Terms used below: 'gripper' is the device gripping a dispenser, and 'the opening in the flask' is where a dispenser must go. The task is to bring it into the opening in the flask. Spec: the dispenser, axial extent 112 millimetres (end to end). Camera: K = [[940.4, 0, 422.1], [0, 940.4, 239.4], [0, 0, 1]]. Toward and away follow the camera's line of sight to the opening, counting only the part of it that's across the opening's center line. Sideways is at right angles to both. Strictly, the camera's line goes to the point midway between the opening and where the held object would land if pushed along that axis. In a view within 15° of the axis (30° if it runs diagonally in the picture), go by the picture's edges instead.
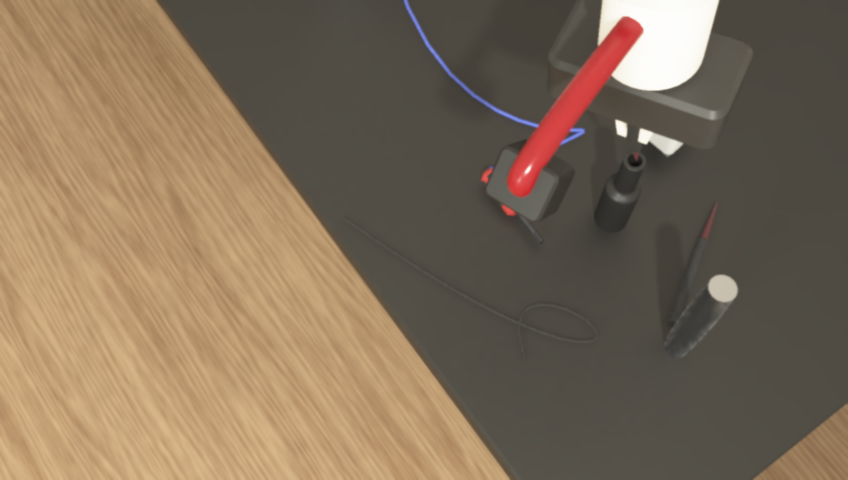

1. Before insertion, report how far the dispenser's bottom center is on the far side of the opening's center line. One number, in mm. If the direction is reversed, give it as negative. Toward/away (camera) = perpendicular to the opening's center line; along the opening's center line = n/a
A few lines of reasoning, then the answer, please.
Bottom at (636, 159), opening at (634, 160)
Gap along the axis ≈ 11.9 mm
Pushed straight in, it lands at (633, 167)
Its miss has a component of 7.6 px towards the camera
Scale that way ≈ 1.22 px/mm
Offset = 7.6 / 1.22 = 6.2 mm
Final answer: -6.2

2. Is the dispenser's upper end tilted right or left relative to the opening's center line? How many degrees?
left, 6°

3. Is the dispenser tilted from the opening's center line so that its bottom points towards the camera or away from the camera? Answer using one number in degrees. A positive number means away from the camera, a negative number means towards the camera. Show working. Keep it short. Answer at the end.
Bottom at (636, 159)
50 mm back along its center line: (634, 141)
If it were straight, that would be at (652, 122)
The difference has a component of 21.3 px towards the camera
At about 1.32 px/mm, that's 21.3 / 1.32 = 16.1 mm
Its upper end leans asin(16.1 / 50) = 19° that way, so its bottom points away from the camera
Final answer: 19
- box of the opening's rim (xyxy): [627, 153, 642, 167]
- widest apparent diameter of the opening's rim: 15 px
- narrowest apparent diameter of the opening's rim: 13 px
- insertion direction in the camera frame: [0.00, 0.40, 0.91]
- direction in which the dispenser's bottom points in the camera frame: [0.24, 0.15, 0.96]
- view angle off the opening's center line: 31°
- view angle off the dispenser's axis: 14°
